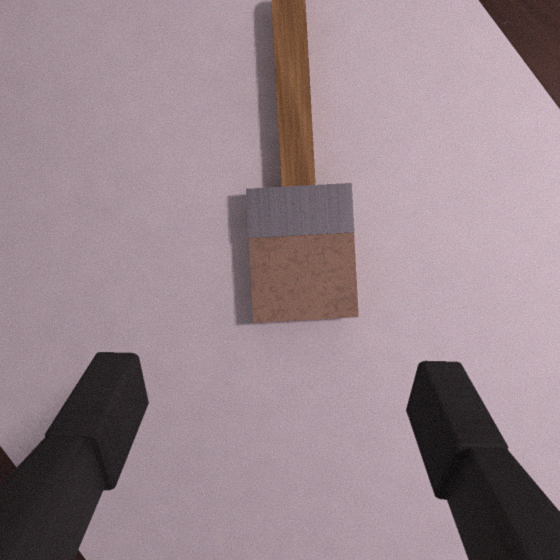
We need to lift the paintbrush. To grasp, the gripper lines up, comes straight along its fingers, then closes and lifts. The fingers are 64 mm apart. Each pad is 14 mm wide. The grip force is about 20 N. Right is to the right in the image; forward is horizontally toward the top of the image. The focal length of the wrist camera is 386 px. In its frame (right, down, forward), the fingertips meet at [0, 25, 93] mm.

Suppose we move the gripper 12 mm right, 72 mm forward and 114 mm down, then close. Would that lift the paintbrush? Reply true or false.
true
